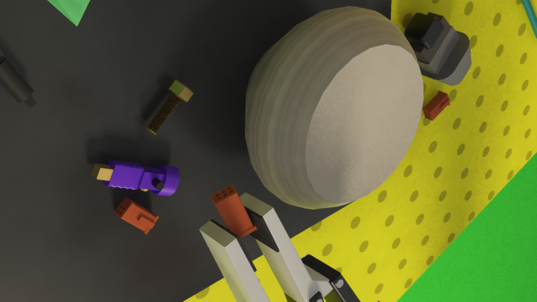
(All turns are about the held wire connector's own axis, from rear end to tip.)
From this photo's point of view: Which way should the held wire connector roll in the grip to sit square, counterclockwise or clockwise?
counterclockwise
